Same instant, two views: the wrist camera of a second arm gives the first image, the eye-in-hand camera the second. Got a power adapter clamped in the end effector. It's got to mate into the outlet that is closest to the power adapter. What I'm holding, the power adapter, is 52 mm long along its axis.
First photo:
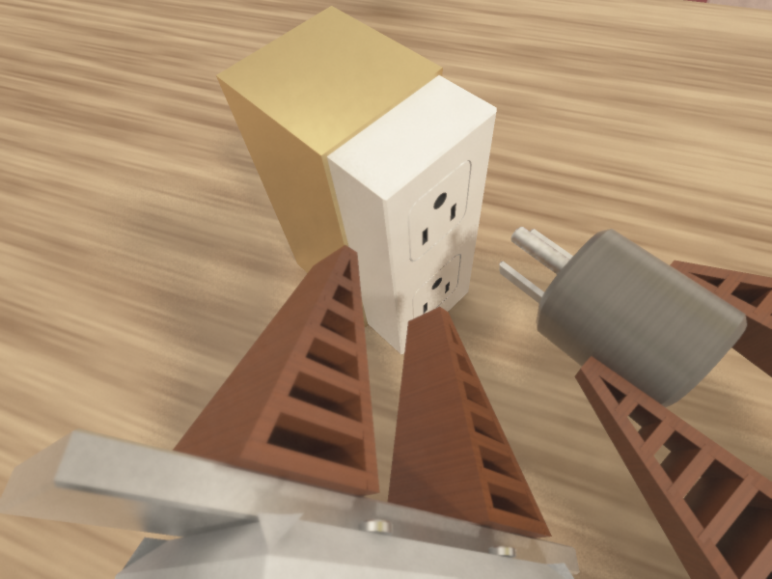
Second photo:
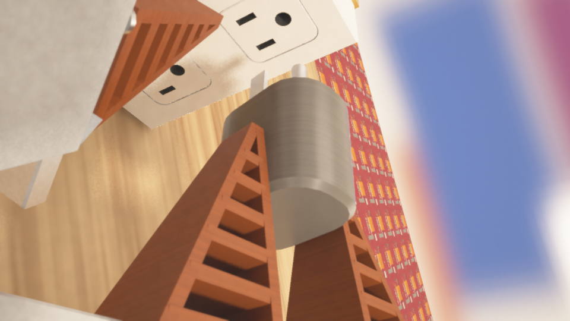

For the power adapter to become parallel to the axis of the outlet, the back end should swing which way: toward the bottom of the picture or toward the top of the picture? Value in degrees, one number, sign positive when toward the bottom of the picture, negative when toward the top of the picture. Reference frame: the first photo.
-1.0

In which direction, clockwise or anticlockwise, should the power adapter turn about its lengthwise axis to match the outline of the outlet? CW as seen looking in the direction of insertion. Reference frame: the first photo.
Clockwise

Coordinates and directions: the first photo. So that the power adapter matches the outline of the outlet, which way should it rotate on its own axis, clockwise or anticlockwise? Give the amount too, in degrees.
Clockwise, 13.1 degrees

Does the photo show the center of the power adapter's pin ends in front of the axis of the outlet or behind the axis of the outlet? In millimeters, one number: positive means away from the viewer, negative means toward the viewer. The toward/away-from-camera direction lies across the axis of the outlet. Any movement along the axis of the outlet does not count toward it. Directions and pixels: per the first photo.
-2.2

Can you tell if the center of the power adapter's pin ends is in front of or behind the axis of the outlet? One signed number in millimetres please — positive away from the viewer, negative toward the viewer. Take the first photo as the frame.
-2.2

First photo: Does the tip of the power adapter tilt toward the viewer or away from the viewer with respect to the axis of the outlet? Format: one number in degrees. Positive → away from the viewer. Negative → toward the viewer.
0.7
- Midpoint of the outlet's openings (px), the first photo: (439, 213)
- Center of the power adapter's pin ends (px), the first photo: (515, 242)
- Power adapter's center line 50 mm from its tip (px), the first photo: (686, 366)
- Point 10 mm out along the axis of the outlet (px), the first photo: (465, 232)
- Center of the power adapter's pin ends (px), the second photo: (285, 77)
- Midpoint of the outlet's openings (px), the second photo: (268, 26)
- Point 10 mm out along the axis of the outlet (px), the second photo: (267, 45)
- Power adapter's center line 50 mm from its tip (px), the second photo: (281, 216)
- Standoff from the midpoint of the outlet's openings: 24.5 mm
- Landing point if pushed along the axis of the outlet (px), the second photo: (286, 28)
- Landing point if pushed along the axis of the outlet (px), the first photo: (448, 196)
